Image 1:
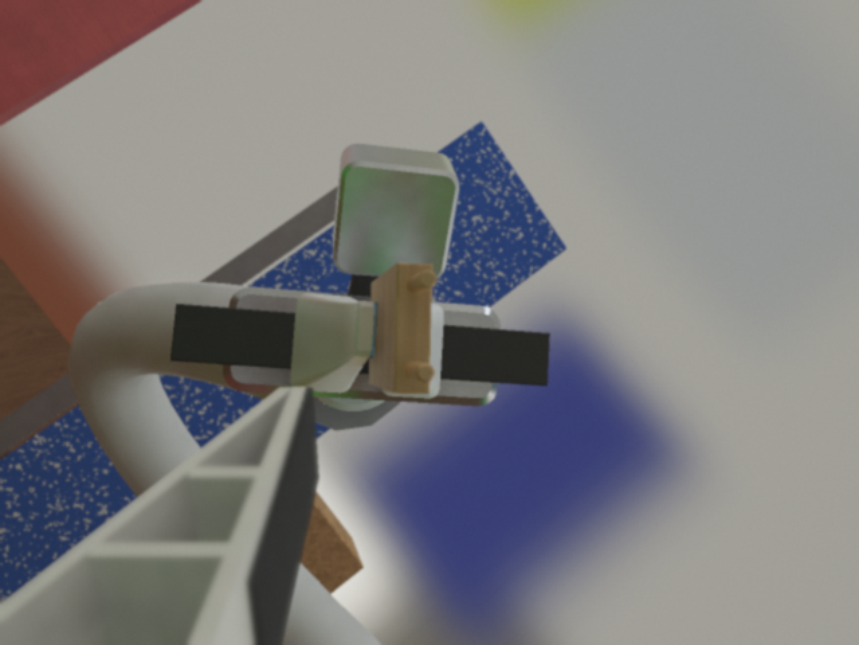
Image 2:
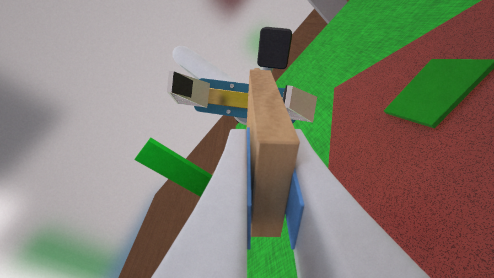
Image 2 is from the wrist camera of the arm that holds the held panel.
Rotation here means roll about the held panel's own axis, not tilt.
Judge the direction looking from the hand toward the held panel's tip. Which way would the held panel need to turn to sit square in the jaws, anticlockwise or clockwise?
Anticlockwise
